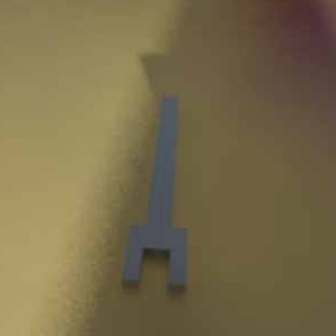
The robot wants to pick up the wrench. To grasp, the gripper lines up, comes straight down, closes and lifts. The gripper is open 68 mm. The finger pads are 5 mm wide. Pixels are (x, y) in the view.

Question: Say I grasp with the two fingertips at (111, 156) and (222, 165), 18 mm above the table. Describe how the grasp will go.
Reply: The fingers miss it, and close on air.
